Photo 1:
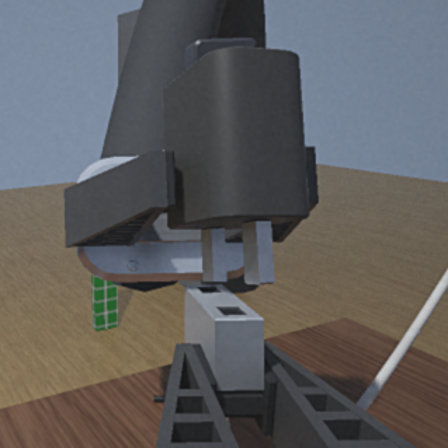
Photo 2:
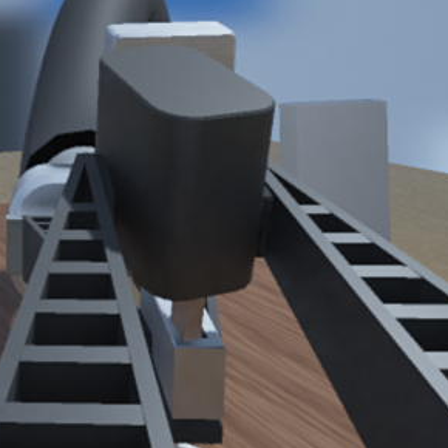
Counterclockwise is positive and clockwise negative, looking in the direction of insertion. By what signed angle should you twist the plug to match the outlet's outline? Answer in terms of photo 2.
-15°
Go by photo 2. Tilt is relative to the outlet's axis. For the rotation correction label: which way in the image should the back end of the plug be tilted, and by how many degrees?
Left, 3°
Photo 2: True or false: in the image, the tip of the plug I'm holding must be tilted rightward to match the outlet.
True
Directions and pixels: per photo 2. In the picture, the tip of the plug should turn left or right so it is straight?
right
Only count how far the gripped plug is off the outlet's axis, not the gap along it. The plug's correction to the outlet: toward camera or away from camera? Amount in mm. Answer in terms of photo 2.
Away from camera, 4.8 mm.
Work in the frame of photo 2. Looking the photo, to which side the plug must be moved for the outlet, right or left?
Right
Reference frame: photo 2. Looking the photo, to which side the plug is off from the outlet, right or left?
Left
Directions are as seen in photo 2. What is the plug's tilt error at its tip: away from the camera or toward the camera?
The tip is off by 11° away from the camera.
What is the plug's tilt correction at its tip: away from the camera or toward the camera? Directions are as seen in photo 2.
The tip needs 11° toward the camera.
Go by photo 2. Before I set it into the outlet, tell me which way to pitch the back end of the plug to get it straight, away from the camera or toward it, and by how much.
Away from the camera by 11°
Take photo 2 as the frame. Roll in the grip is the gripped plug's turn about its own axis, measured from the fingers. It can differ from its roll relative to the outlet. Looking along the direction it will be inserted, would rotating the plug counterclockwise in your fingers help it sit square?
No
